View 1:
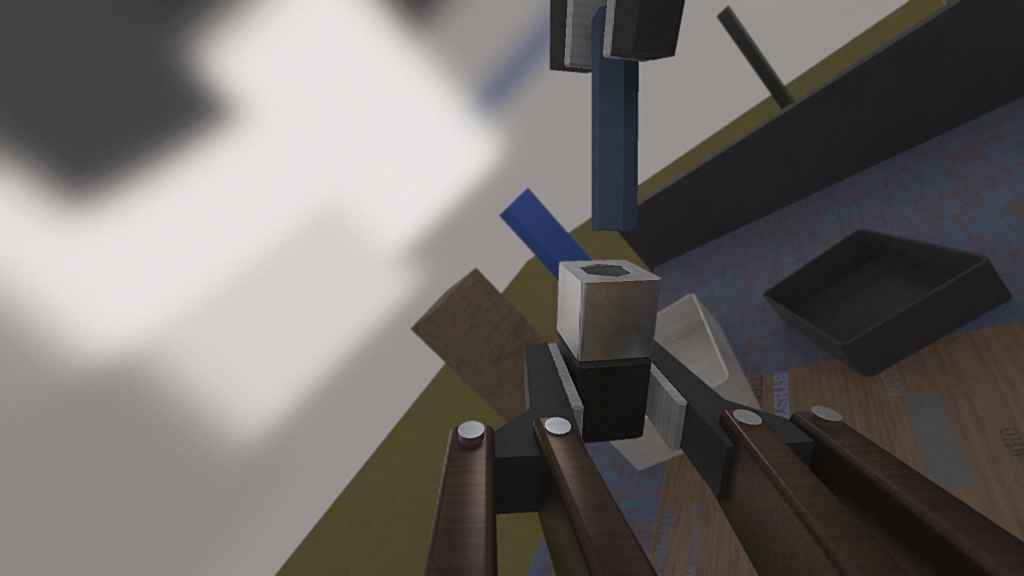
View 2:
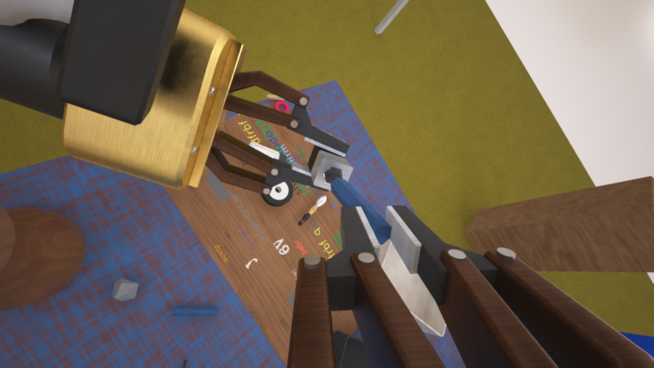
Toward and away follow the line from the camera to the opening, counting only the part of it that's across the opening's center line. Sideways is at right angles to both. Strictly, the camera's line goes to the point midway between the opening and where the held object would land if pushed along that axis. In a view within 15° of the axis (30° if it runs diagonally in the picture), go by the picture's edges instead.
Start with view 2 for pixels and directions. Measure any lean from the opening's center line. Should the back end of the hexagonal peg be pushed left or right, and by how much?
Left, 7°

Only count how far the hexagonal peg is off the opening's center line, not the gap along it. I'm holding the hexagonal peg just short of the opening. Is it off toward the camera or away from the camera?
It's off away from the camera.

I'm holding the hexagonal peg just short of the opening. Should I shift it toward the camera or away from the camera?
I should shift it toward the camera.

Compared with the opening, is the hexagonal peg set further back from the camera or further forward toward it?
Further back

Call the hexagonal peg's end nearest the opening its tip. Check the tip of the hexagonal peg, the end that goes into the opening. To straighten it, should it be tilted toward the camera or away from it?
Away from it
